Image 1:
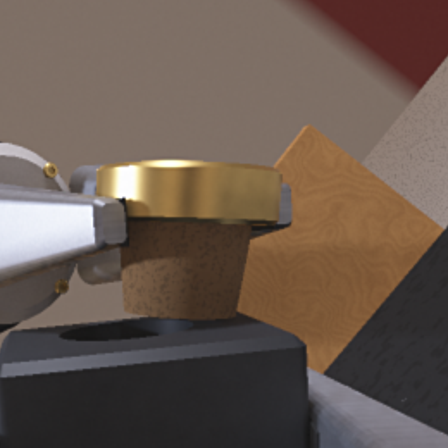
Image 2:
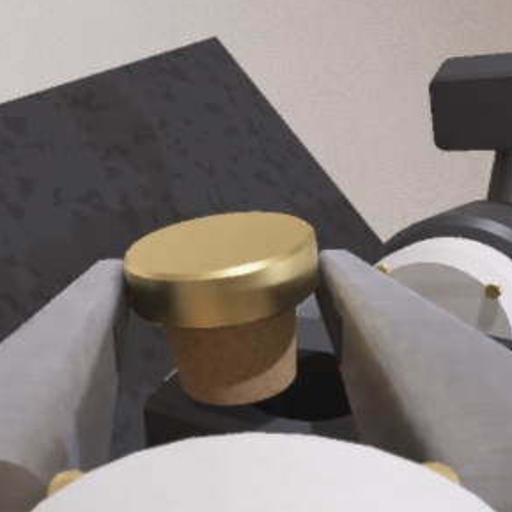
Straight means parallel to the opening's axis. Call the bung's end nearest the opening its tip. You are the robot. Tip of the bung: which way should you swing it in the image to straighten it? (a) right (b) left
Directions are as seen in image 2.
b
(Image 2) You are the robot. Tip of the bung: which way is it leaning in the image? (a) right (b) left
a
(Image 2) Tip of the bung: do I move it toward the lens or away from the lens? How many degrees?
Away from the lens, 3°
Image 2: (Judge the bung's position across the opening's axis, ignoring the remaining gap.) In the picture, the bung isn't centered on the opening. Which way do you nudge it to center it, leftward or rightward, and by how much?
Rightward, 14.3 mm
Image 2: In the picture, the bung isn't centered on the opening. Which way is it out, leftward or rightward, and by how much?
Leftward, 14.3 mm
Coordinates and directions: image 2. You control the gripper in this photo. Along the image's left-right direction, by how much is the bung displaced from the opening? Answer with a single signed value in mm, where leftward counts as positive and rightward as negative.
+14.3 mm
